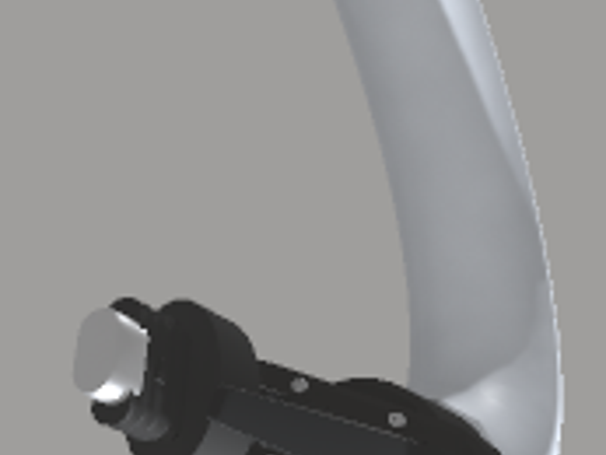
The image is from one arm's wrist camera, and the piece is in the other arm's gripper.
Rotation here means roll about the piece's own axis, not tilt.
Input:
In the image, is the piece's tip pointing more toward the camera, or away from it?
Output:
Toward

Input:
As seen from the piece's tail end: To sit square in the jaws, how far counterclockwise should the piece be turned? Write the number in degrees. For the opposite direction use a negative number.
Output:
18

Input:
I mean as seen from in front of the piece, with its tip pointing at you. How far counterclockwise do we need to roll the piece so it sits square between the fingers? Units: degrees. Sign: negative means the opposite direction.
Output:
-18
